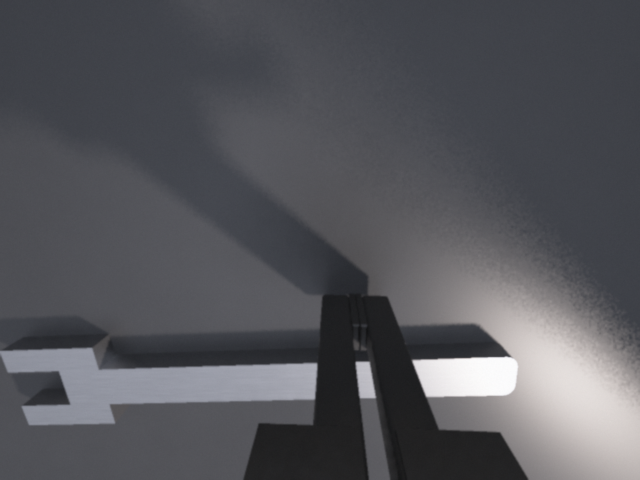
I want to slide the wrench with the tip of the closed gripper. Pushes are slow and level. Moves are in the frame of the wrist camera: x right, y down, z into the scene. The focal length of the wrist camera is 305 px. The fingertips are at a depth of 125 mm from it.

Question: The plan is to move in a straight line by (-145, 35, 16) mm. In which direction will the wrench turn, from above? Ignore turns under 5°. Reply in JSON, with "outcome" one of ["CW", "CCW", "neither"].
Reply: {"outcome": "CCW"}

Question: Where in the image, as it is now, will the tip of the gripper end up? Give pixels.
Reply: (35, 372)

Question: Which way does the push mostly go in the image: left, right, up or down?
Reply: left

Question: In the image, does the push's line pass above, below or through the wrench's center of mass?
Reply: Above it
